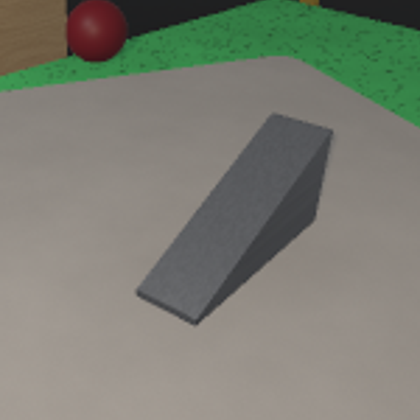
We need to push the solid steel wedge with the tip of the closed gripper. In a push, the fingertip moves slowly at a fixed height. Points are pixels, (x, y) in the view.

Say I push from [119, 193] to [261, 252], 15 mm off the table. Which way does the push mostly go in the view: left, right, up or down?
right

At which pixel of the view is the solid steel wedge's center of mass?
[253, 211]

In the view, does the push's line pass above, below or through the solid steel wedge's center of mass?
Below it

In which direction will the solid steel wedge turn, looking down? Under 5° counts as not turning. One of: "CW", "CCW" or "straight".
CCW
